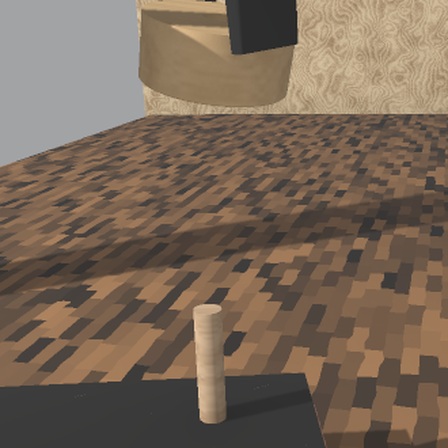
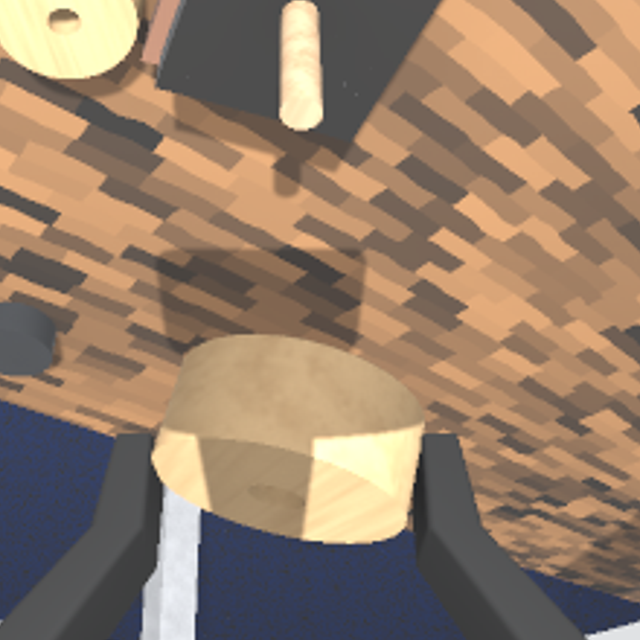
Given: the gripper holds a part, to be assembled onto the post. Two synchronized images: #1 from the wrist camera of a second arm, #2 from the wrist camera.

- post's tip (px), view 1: x=207, y=309
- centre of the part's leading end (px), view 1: x=213, y=83
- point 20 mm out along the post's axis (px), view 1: x=204, y=244
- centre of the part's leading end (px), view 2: x=301, y=401
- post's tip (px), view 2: x=301, y=113
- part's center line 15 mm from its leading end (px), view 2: x=278, y=489
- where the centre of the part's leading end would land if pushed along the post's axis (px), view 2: x=299, y=131
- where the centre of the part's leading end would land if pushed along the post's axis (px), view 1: x=222, y=306

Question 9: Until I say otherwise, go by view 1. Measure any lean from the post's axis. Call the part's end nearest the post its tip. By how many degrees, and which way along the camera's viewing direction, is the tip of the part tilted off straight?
11.1° away from the camera

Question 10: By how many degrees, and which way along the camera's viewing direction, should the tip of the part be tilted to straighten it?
11.1° toward the camera

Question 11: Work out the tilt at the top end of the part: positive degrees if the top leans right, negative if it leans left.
+8.4°

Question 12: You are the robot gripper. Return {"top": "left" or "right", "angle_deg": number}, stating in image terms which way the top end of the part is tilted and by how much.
{"top": "right", "angle_deg": 8.4}

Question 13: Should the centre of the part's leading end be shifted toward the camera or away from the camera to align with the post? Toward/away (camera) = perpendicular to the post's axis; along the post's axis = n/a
toward

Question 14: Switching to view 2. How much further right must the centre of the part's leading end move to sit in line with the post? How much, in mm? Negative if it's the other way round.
1
